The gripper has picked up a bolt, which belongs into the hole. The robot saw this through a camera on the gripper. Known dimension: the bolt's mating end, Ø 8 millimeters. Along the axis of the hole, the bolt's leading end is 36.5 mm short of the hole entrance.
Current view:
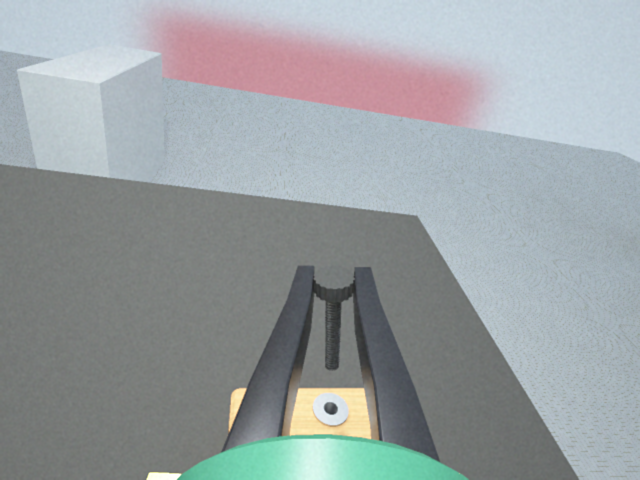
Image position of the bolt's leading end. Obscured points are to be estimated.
[331, 365]

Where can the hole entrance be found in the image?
[330, 408]

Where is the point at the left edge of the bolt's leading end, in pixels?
[325, 364]

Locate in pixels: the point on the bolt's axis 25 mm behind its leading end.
[332, 330]

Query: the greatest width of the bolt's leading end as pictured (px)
14

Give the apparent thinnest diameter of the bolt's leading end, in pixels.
11

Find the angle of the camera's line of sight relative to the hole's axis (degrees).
37

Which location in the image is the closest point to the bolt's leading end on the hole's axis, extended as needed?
[343, 365]

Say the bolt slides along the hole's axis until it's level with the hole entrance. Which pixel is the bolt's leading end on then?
[320, 408]

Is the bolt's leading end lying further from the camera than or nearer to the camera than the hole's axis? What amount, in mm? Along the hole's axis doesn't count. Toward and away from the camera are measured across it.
2.3 mm nearer

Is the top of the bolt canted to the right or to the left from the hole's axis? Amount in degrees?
10° left

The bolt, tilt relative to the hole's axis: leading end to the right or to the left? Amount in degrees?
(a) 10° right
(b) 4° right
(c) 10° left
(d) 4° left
a

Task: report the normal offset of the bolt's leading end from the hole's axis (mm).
6.5
